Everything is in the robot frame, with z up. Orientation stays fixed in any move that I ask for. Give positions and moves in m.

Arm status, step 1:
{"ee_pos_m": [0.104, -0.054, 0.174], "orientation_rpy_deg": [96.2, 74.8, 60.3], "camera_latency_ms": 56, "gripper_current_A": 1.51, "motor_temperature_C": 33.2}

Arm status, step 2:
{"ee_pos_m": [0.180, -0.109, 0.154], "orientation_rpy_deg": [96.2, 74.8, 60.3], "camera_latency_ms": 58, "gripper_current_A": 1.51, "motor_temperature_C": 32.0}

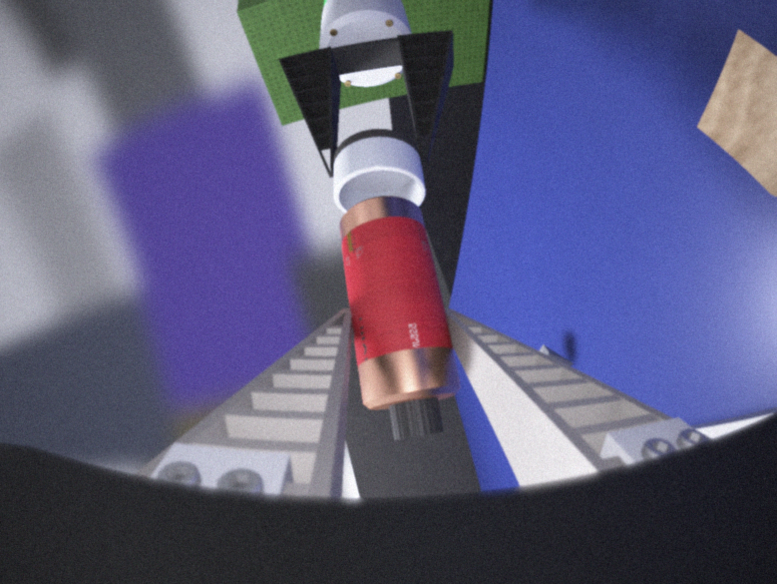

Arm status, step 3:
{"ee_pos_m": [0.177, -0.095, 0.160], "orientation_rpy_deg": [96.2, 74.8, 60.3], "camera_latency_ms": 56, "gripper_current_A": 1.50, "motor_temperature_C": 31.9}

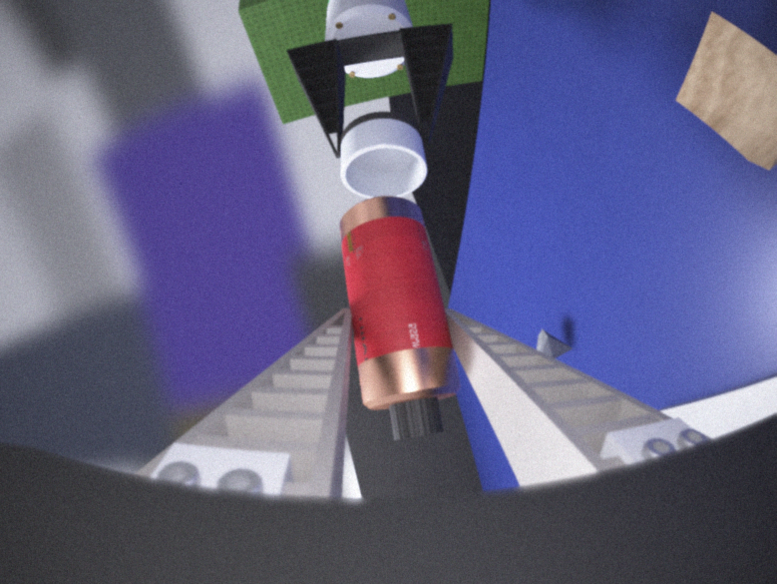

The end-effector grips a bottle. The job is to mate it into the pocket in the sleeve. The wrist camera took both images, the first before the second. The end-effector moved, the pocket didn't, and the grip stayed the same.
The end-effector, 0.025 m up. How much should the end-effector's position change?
[0.000, 0.000, 0.025]
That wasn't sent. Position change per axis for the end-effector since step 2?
[-0.003, 0.014, 0.006]
